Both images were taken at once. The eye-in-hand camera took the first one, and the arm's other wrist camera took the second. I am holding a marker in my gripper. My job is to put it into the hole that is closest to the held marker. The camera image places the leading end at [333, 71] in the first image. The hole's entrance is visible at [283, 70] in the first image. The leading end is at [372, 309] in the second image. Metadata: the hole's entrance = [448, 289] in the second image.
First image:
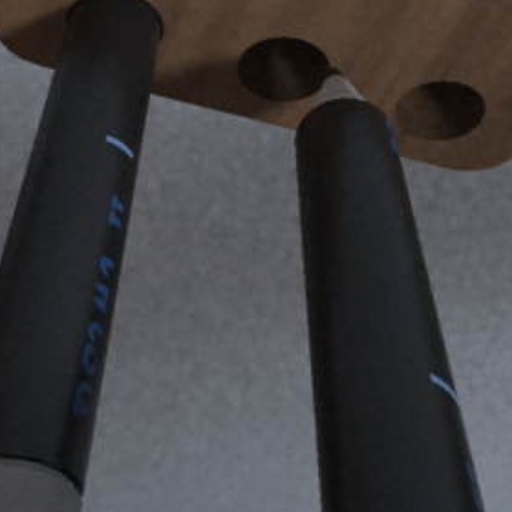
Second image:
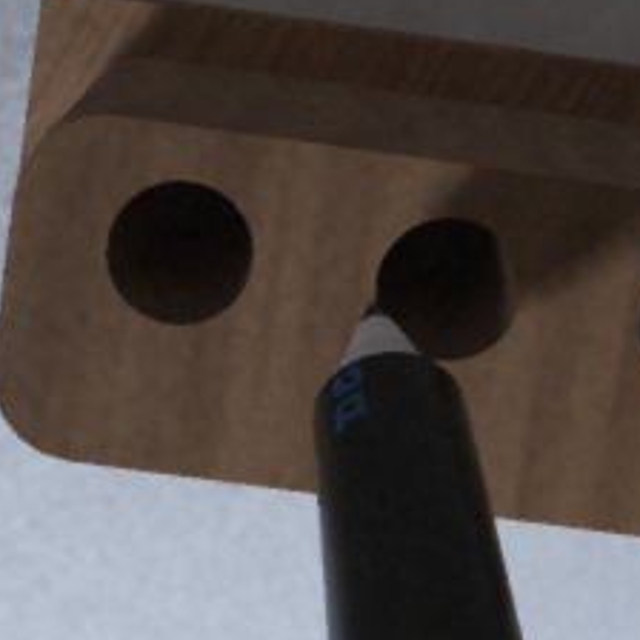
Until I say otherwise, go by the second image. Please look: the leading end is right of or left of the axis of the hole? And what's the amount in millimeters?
left, 7.9 mm
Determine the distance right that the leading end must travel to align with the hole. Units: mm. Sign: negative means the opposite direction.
+7.9
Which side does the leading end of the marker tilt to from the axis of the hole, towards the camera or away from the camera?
towards
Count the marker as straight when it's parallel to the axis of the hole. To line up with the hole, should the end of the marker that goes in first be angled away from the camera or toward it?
away
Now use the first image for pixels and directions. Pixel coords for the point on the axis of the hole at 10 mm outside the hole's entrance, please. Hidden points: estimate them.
[282, 120]
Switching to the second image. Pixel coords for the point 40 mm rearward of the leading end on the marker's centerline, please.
[417, 598]
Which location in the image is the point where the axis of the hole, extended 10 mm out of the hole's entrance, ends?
[461, 318]
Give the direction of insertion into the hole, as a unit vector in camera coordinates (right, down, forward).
[-0.02, -0.08, 1.00]
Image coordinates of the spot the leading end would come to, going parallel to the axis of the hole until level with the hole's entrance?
[372, 308]
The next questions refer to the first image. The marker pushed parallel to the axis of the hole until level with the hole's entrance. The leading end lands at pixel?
[333, 69]
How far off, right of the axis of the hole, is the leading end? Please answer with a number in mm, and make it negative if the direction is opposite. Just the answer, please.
+7.9
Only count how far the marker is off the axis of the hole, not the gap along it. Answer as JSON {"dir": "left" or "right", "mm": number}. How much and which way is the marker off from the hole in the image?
{"dir": "right", "mm": 7.9}
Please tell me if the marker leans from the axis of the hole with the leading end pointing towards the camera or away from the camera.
away
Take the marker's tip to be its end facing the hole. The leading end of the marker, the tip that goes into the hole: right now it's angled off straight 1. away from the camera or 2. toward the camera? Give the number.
1
